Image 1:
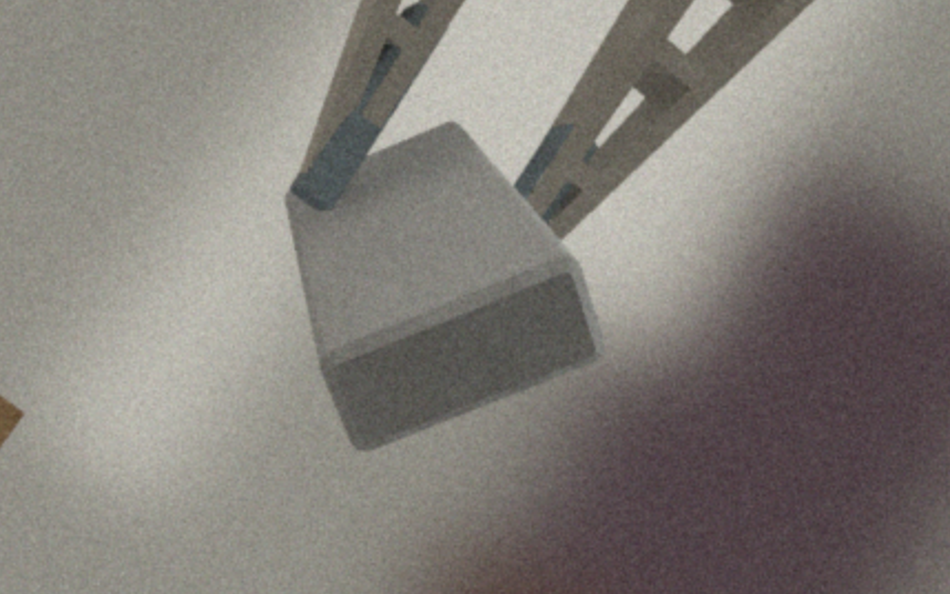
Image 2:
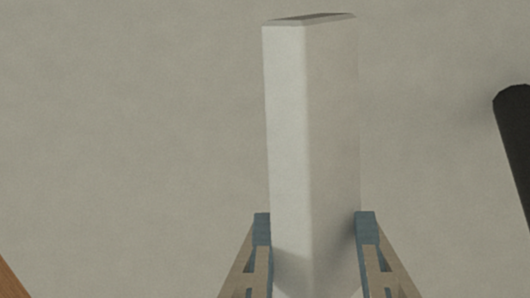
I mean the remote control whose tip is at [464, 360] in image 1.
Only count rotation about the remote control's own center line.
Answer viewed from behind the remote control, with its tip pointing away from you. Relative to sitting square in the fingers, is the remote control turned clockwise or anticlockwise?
anticlockwise
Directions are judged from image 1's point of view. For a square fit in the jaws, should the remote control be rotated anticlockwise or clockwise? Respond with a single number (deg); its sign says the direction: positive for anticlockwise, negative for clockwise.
31.8
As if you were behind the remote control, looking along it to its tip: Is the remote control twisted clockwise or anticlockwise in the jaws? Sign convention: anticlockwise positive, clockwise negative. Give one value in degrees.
31.8
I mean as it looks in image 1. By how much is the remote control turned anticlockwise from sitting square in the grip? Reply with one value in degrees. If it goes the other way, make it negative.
-31.8
